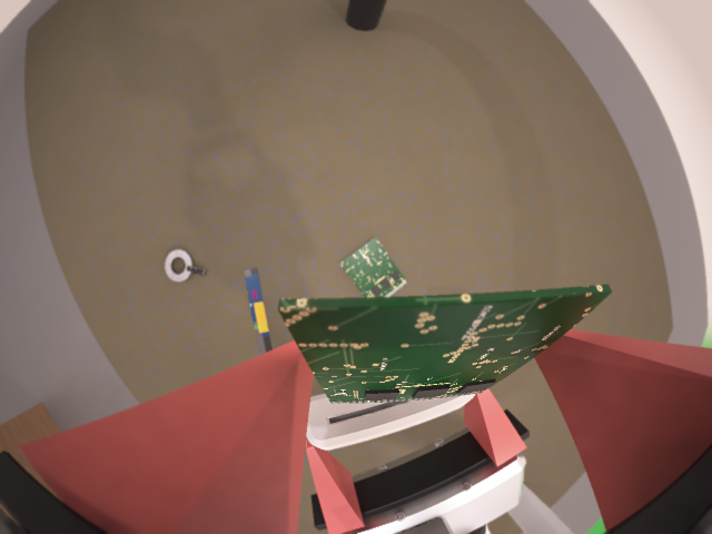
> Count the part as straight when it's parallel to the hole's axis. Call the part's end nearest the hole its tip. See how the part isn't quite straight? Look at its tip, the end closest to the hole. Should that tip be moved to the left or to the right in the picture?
Right
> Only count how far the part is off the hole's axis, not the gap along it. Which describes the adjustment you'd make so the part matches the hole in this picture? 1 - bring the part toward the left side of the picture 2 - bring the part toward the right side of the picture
1
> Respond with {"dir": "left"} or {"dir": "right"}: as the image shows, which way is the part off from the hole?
{"dir": "right"}
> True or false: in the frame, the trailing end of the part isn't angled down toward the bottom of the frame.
False
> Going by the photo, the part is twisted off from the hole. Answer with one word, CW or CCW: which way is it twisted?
CW
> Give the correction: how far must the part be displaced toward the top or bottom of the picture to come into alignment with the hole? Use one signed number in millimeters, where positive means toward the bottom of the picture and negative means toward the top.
-1 mm
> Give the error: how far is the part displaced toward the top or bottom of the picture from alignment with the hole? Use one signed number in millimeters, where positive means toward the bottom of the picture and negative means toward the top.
+1 mm
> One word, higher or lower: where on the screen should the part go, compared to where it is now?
higher
